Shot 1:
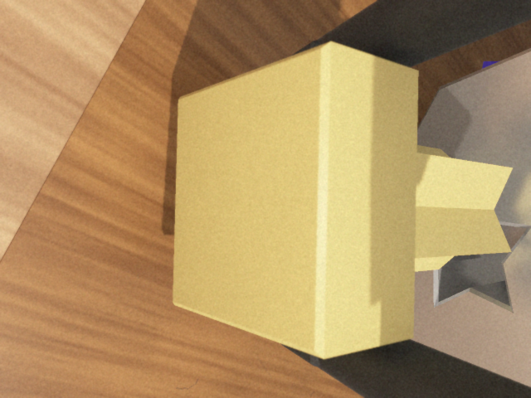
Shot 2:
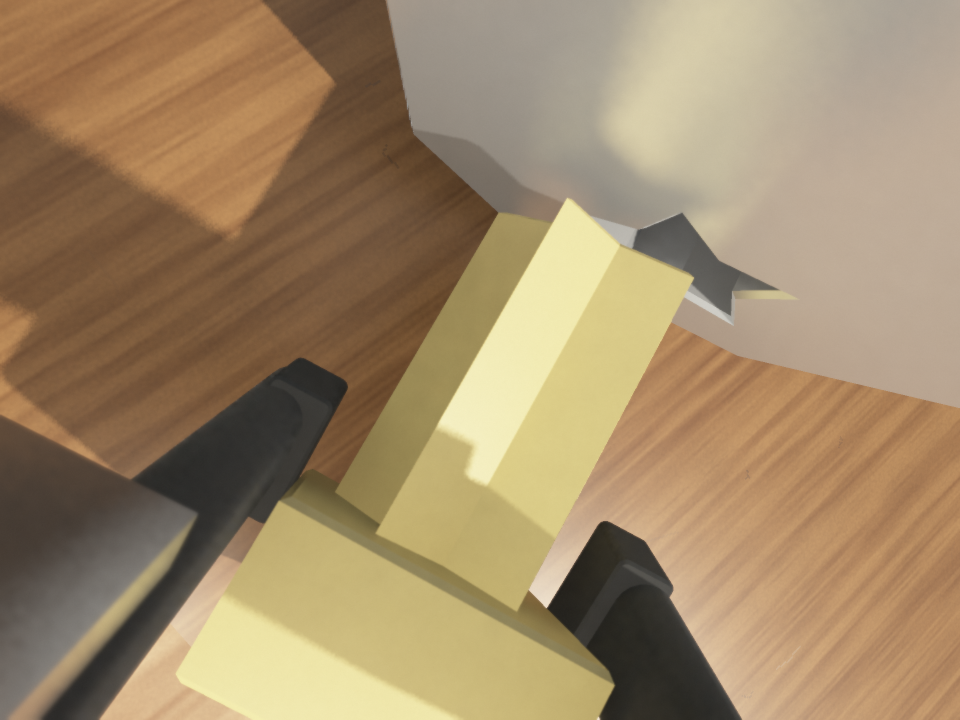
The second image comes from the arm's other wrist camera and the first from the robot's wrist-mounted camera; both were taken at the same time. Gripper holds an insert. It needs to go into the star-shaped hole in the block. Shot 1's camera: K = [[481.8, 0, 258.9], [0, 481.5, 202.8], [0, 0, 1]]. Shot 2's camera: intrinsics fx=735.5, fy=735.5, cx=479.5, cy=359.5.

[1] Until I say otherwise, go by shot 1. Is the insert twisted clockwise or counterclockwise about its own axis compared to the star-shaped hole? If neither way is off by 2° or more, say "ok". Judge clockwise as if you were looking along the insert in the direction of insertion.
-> Counterclockwise

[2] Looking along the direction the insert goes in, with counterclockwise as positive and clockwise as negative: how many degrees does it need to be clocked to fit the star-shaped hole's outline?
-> -12°

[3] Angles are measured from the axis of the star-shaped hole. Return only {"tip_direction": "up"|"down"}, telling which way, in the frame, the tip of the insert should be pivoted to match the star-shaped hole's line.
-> {"tip_direction": "up"}

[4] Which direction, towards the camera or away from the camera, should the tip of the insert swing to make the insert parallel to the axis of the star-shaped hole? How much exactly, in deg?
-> Towards, 1°

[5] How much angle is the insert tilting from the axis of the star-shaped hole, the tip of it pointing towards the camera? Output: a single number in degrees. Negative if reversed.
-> -1

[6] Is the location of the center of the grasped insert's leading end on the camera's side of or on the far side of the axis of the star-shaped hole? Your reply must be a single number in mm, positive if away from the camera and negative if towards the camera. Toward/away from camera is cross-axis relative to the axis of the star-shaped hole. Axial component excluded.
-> -2.9
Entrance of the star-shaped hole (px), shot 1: (464, 252)
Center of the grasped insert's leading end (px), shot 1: (459, 209)
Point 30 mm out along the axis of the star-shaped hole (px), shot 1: (401, 259)
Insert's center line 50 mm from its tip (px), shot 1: (336, 204)
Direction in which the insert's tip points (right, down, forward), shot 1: [0.79, 0.03, 0.61]
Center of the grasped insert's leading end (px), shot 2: (599, 256)
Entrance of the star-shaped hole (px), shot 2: (675, 267)
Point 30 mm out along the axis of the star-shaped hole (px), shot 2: (596, 425)
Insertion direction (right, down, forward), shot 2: [0.47, -0.87, 0.14]
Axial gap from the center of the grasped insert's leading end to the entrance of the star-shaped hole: 5.7 mm
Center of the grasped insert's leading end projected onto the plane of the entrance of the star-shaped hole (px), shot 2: (614, 227)
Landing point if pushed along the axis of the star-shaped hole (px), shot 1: (470, 209)

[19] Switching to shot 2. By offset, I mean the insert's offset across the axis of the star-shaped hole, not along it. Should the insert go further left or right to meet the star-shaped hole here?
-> right

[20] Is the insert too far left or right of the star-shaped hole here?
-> left
